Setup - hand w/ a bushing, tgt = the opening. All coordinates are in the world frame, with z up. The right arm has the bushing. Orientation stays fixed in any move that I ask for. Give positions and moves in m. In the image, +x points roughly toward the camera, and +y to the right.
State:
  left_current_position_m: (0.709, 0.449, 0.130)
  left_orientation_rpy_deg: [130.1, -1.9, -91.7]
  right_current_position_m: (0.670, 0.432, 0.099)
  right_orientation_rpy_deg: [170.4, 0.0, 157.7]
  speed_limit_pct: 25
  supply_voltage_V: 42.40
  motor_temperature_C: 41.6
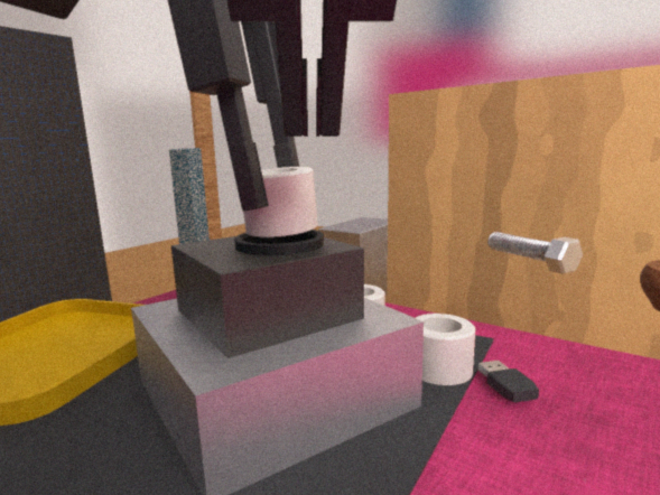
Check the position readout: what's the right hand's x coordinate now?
0.670 m
